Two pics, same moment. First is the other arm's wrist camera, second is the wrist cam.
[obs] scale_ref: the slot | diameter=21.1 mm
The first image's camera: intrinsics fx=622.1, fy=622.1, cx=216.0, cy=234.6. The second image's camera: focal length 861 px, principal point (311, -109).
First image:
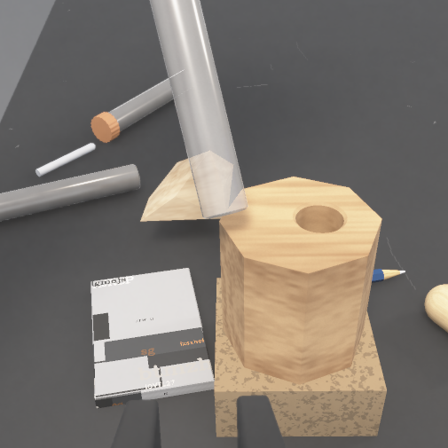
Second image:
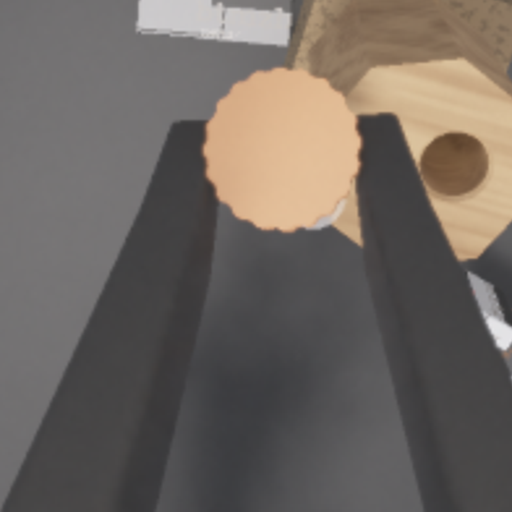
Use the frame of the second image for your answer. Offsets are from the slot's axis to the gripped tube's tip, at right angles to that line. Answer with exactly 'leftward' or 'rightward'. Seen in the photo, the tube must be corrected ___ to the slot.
rightward
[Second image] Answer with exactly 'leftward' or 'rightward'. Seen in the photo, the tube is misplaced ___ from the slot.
leftward
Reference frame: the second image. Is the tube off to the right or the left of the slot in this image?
The left
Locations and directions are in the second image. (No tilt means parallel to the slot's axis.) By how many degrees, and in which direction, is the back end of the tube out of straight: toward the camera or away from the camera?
33°, toward the camera
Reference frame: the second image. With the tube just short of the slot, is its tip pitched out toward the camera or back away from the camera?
Back away from the camera
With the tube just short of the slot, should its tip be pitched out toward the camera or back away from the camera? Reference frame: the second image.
Out toward the camera
